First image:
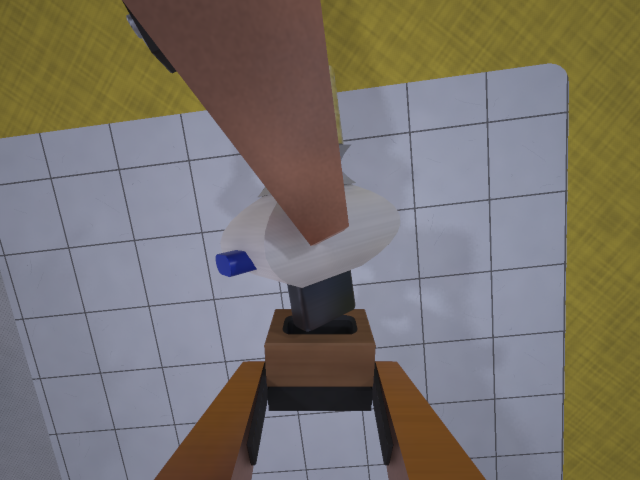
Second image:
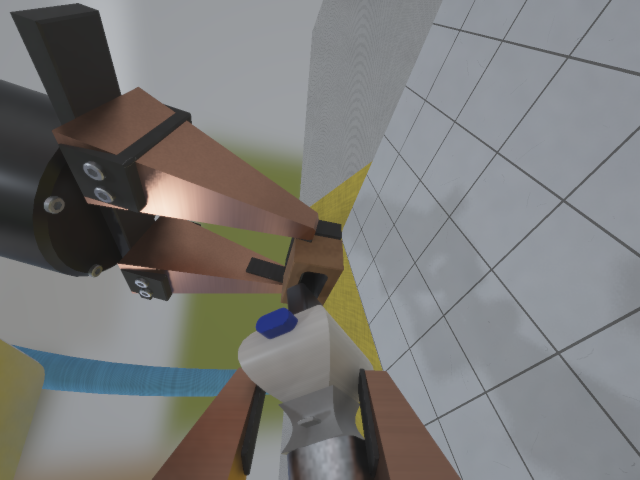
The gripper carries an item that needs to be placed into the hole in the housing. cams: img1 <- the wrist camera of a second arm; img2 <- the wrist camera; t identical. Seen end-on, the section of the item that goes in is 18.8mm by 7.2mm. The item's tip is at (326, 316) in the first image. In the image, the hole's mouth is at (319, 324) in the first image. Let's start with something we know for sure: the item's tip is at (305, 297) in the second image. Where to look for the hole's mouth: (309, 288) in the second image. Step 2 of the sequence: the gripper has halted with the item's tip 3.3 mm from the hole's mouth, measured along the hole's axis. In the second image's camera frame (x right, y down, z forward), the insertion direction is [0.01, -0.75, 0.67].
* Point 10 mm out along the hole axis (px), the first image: (319, 293)
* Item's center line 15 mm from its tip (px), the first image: (318, 265)
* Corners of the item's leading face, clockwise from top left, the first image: (293, 325), (341, 303), (356, 308), (308, 332)
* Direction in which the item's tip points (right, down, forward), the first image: [0.15, 0.98, 0.13]
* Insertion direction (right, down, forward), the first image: [0.00, 0.96, 0.28]
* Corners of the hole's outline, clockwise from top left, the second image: (304, 272), (326, 275), (313, 301), (294, 299)
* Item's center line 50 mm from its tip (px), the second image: (333, 470)
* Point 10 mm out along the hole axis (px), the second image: (308, 312)
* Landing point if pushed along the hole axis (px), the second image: (305, 290)
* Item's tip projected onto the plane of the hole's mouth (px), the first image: (326, 326)
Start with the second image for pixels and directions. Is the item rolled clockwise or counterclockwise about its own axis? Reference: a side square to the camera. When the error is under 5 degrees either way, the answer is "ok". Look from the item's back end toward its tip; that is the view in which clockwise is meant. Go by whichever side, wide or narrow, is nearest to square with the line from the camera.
Counterclockwise
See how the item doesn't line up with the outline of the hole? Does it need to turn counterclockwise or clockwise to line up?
clockwise
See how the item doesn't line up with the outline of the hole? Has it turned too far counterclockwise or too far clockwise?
counterclockwise
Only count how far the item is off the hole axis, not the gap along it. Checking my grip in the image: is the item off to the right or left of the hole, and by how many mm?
Left, 1.4 mm
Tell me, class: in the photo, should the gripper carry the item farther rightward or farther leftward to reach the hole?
It should carry it farther rightward.
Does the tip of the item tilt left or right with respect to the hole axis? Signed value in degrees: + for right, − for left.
-10.3
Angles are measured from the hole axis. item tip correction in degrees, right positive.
10.3
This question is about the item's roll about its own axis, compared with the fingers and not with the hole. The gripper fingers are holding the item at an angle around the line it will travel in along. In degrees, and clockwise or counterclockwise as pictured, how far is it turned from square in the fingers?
26.0 degrees, counterclockwise
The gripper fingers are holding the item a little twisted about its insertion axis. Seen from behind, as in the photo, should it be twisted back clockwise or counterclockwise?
Clockwise
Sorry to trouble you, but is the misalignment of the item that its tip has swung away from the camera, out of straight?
Yes
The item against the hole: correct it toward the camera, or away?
toward the camera
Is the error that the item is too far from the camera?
Yes
